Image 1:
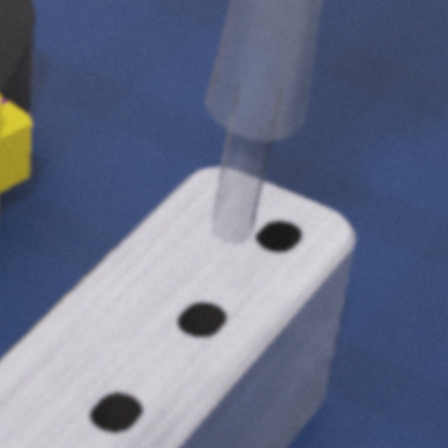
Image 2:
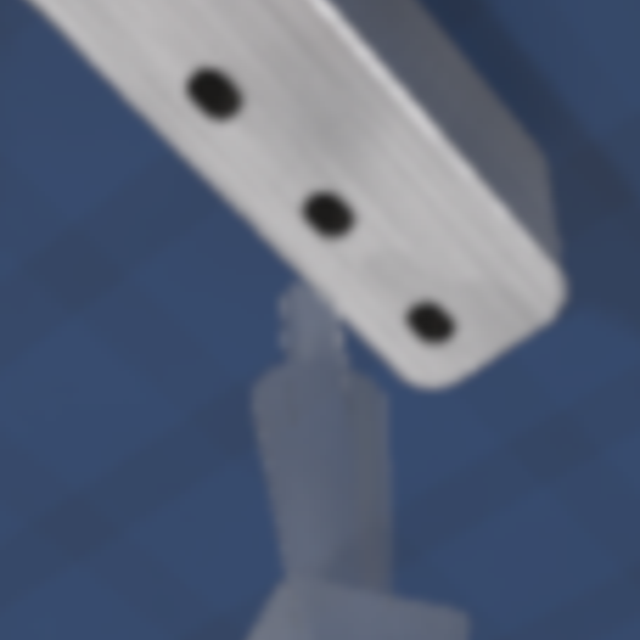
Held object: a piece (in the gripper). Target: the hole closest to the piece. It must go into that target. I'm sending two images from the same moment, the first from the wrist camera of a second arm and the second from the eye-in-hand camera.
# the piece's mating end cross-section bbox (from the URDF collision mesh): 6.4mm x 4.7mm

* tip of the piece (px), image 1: [231, 229]
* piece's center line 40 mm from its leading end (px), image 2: [338, 576]
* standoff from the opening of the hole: 15.5 mm
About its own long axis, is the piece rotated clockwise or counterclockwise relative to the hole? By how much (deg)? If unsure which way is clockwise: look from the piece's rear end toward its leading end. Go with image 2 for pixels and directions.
counterclockwise, 28.2°
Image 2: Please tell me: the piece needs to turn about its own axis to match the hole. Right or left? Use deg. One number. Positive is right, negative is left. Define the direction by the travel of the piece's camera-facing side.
28.2
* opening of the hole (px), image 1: [202, 319]
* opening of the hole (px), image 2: [328, 215]
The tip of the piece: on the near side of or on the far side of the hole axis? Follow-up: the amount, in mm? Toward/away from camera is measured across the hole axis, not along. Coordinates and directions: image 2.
far side, 1.2 mm
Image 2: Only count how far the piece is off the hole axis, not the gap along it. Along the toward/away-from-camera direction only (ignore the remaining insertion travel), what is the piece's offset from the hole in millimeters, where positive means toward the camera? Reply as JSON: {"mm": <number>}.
{"mm": -1.2}
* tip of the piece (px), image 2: [309, 301]
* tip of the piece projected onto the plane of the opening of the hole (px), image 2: [311, 223]
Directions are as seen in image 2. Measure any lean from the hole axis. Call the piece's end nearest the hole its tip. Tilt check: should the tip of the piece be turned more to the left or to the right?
right
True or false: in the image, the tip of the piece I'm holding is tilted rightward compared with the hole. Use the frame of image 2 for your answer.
False
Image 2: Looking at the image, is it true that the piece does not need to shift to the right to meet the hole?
No
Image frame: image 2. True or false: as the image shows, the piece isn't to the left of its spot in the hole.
False
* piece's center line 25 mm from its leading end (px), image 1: [270, 33]
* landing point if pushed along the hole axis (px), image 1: [217, 329]
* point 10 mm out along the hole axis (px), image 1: [210, 256]
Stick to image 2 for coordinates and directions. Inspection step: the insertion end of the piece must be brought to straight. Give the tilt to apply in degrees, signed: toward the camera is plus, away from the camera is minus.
-5.4°
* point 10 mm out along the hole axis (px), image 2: [328, 264]
